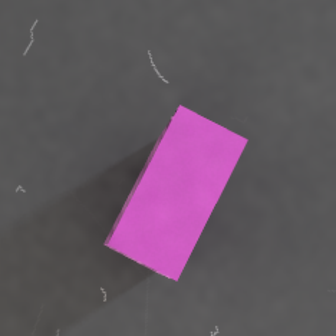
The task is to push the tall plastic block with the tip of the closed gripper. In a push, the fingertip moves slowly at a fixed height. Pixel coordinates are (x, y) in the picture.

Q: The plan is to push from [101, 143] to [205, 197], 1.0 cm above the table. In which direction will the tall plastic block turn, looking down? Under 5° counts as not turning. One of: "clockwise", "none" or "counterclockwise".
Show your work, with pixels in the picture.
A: In the picture, it goes mostly right.
The center of mass is at [166, 198]. Projected to the push's height, it's at [159, 202].
The push's line passes above the center of mass.
Pushing right, above the center of mass, turns it clockwise.
Answer: clockwise
